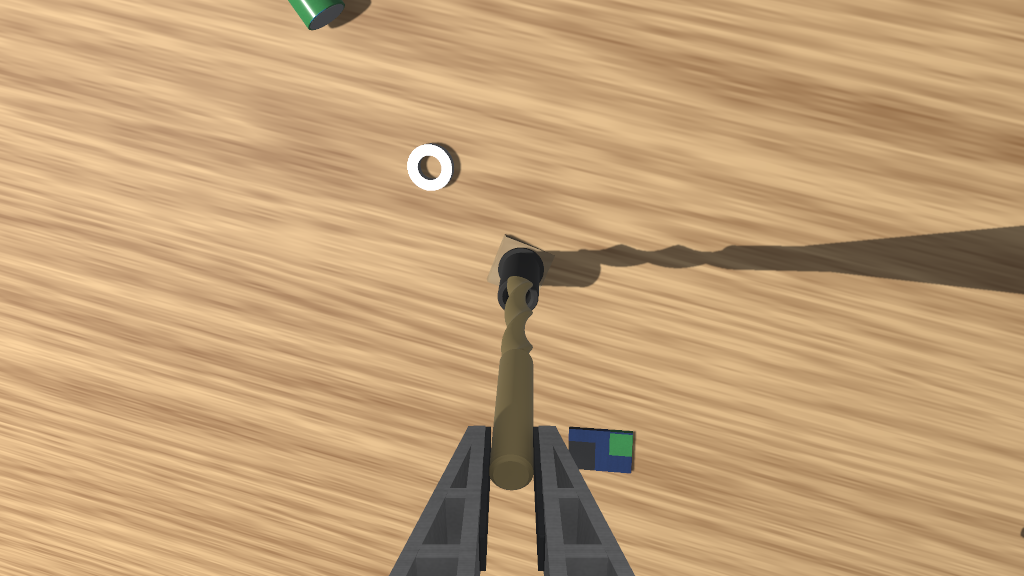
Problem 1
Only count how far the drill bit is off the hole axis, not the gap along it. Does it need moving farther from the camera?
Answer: Yes.
